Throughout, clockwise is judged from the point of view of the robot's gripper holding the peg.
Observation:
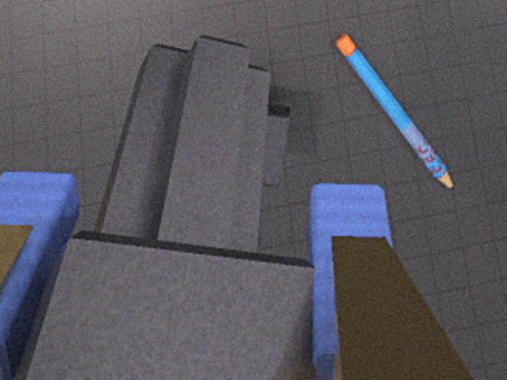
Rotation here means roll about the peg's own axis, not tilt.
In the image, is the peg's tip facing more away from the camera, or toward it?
away
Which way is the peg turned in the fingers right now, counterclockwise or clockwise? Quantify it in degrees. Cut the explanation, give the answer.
clockwise, 20°
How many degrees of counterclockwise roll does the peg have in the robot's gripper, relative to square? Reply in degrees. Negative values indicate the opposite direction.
-20
